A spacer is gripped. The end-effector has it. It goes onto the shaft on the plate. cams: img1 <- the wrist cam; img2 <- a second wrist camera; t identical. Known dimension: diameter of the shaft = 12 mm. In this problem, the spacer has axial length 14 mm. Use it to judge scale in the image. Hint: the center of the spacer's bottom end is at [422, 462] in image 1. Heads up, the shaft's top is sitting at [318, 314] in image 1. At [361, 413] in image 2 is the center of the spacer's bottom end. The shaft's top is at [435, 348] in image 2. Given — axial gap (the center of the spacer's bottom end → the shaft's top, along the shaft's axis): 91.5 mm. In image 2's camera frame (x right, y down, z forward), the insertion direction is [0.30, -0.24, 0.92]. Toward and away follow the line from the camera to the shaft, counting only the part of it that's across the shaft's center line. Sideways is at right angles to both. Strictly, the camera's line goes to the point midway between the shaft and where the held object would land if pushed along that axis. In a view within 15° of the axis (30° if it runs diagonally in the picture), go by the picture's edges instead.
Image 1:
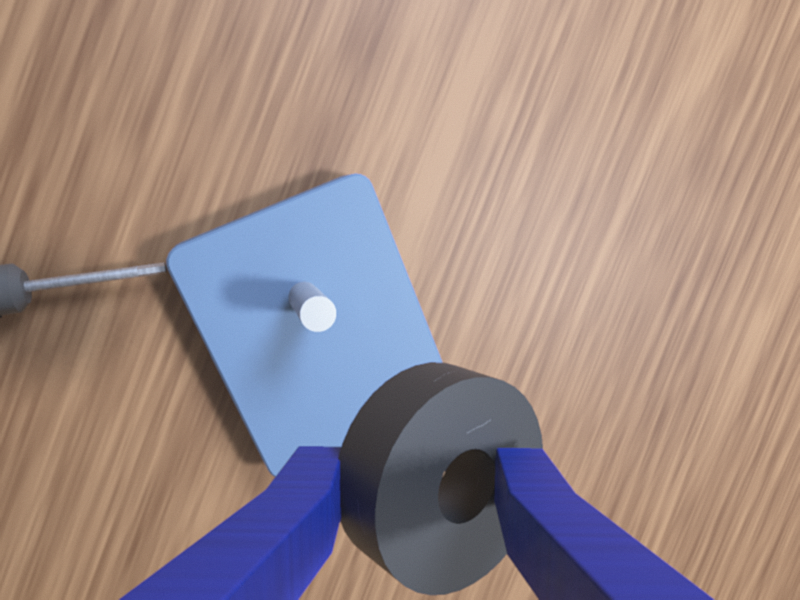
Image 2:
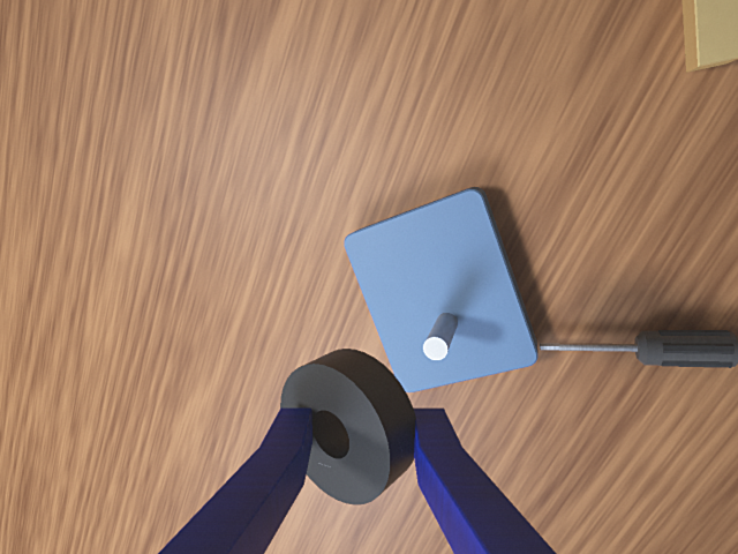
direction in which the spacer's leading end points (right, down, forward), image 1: [-0.60, -0.13, 0.79]
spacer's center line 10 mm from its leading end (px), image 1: [453, 478]
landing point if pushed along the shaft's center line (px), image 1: [342, 357]
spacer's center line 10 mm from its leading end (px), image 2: [339, 428]

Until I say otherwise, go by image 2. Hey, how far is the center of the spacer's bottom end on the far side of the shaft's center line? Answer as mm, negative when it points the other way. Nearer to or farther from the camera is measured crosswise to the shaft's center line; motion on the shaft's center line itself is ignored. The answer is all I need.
-10.9

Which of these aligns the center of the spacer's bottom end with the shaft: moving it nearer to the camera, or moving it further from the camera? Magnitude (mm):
10.9 mm further
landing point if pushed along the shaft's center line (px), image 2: [420, 317]

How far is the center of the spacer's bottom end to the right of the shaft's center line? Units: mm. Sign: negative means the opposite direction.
-13.3
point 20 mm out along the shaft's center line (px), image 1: [327, 325]
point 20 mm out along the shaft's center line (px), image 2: [427, 365]

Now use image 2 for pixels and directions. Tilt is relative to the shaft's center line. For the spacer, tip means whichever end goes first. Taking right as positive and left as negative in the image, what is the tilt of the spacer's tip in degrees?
19°

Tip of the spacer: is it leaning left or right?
Right.

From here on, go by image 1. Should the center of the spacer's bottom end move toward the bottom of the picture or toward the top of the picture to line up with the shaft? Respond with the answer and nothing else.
up

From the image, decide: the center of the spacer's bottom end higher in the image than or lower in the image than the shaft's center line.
lower
